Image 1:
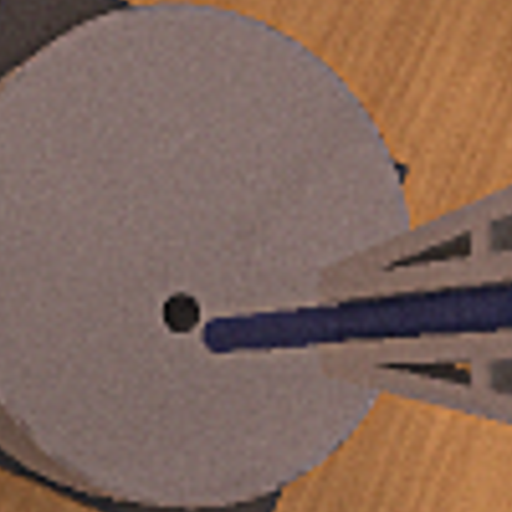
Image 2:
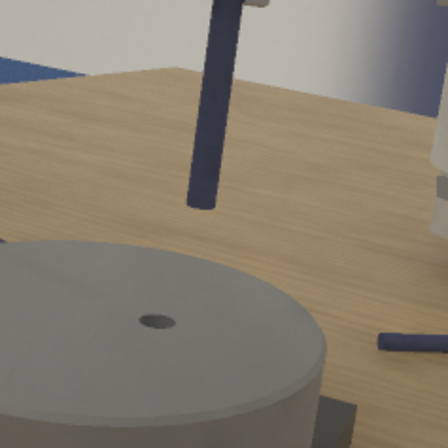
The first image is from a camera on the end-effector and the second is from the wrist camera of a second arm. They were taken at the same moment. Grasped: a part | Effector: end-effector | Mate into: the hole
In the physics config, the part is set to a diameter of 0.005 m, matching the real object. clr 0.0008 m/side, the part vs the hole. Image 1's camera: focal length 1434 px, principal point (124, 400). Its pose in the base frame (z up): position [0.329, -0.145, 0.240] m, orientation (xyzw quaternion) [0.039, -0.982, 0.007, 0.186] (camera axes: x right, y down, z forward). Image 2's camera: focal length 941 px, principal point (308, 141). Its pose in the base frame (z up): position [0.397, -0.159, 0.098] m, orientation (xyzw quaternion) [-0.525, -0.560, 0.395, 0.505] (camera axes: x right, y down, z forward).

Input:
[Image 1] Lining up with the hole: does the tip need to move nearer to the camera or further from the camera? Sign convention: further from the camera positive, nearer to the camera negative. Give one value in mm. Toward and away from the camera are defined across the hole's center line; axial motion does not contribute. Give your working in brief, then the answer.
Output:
Image 1: tip at (217, 335), hole at (181, 313)
Image 2: tip at (200, 205), hole at (157, 321)
Let g be the gap along the axis, d the offset away from image 1's camera, and s the offset downward in image 1
s ≈ 3.9 mm
In image 1 it looks 4.7 mm out along the axis: 0.41 g + 0.91 d - 0.02 s = 4.7
In image 2 it looks 19.6 mm out along the axis: 0.93 g + 0.37 d + 0.06 s = 19.6
Solving: g = 22.8 mm, d = -5.0 mm
Answer: 5.0
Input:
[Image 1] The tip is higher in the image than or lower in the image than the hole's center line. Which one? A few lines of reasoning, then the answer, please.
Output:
Tip at (217, 335), hole at (181, 313)
Gap along the axis ≈ 22.9 mm
Pushed straight in, it lands at (155, 341)
Its miss has a component of 25.1 px toward the bottom of the picture
Scale that way ≈ 6.39 px/mm
Offset = 25.1 / 6.39 = 3.9 mm
Answer: Lower
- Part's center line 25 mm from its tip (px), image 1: (307, 327)
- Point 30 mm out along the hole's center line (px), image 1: (269, 300)
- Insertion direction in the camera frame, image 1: [-0.37, 0.00, 0.93]
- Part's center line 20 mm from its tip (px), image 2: (216, 88)
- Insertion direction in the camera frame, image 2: [-0.15, 0.97, 0.18]
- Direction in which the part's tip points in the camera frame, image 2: [-0.15, 0.98, 0.16]
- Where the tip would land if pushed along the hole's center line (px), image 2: (183, 333)
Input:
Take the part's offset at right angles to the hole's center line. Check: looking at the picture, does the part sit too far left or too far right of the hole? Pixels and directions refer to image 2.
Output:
Too far right
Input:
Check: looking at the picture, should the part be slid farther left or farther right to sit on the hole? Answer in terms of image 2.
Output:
Farther left
